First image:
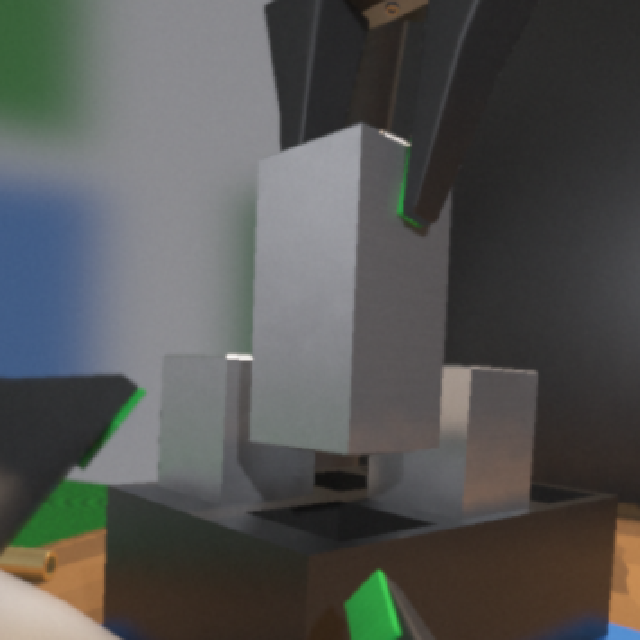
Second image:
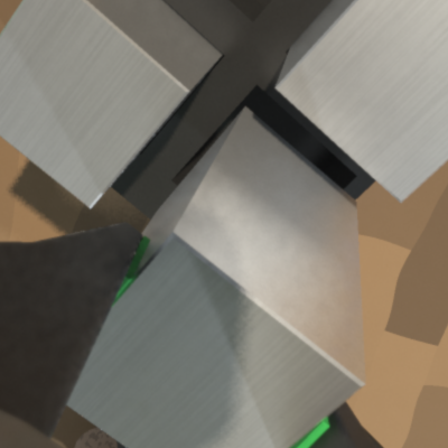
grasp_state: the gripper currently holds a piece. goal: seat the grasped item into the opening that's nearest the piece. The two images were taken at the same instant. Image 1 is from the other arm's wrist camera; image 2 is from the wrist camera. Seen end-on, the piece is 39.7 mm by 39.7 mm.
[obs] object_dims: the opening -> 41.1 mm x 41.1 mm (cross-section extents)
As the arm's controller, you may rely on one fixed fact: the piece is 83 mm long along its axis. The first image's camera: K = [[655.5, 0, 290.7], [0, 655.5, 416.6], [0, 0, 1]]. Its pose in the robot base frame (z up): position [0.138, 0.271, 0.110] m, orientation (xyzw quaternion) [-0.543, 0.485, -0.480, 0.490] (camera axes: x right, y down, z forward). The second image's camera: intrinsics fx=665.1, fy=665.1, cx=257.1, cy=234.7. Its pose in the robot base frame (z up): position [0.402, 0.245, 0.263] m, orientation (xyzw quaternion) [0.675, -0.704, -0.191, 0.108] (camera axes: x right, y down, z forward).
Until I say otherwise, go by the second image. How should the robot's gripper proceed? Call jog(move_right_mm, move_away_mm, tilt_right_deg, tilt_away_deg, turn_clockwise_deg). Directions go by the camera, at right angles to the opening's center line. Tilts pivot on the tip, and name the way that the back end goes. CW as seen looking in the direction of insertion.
jog(-0.1, -0.2, 1, 0, 2)
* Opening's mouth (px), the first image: [339, 518]
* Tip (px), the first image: [343, 446]
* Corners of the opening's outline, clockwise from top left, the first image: [243, 512], [339, 500], [438, 524], [339, 542]
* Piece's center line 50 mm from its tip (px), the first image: [350, 276]
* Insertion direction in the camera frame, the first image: [-0.05, 1.00, 0.06]
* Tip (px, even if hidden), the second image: [255, 205]
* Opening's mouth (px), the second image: [262, 178]
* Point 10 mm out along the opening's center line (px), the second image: [259, 189]
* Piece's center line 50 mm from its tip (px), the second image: [227, 290]
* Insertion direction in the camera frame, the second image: [0.11, -0.42, 0.90]
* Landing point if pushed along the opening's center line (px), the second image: [262, 178]
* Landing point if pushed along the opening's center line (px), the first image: [339, 518]
